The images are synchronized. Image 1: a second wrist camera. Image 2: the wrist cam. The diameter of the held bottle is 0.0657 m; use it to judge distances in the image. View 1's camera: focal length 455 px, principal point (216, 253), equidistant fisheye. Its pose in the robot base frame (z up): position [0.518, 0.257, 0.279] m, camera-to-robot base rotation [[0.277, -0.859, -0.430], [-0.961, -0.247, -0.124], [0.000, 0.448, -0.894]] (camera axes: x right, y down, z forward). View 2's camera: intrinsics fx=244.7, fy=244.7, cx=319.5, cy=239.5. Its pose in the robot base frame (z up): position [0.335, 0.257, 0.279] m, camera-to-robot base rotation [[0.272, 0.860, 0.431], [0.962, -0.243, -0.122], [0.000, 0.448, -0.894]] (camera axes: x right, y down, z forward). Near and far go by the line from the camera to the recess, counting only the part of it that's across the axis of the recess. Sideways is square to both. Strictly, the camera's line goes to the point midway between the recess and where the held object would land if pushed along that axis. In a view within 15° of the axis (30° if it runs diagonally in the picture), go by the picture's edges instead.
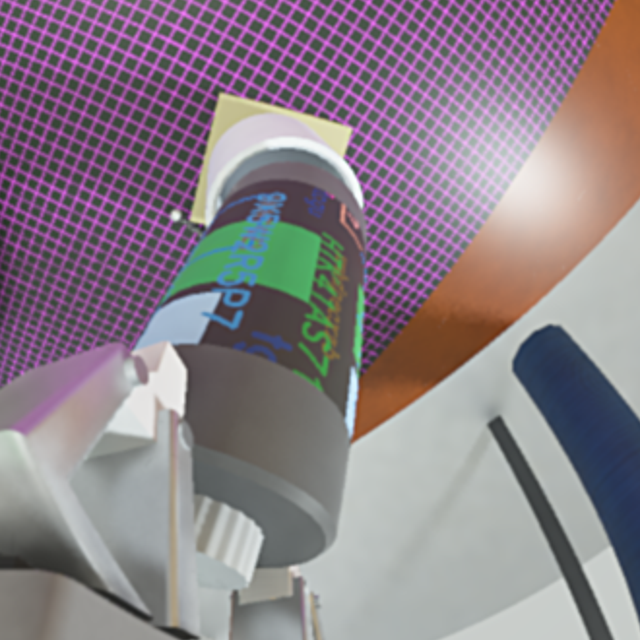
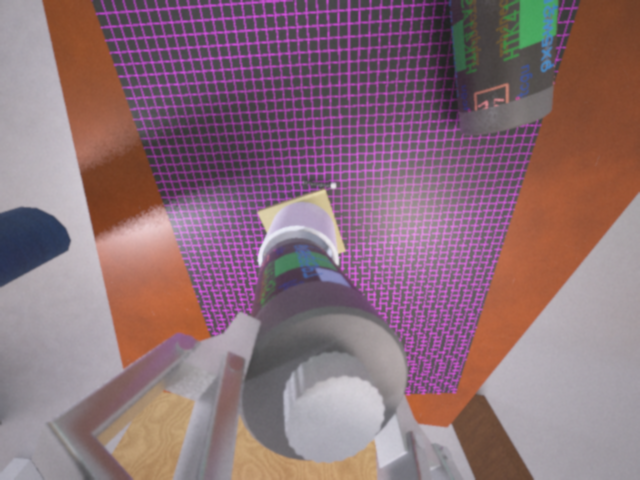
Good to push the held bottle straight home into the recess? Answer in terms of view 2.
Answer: No. Swing the held bottle's tail end 7.7 degrees to the left and 16.8 degrees further from the camera, pivoting on its leading end. Shift the held bottle 1 mm to the right and 1 mm nearer to the camera. Then slide it straight in.
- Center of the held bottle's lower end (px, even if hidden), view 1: (293, 228)
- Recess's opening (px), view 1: (285, 216)
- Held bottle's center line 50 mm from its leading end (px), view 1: (271, 297)
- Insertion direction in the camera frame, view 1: [0.00, -0.45, 0.89]
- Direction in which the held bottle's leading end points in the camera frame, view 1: [0.29, -0.54, 0.79]
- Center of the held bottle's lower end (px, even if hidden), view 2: (296, 272)
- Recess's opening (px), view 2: (298, 262)
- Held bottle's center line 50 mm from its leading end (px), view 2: (302, 295)
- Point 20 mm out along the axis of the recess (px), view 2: (296, 274)
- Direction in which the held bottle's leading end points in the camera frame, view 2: [-0.18, -0.19, 0.96]
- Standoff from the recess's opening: 16 mm
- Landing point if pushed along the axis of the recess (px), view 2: (297, 263)
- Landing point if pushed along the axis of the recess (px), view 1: (288, 215)
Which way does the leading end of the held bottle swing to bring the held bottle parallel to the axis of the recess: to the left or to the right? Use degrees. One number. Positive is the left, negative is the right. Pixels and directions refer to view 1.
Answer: +18.5
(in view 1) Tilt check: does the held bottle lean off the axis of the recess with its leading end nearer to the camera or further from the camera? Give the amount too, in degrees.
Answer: Nearer, 0.3 degrees
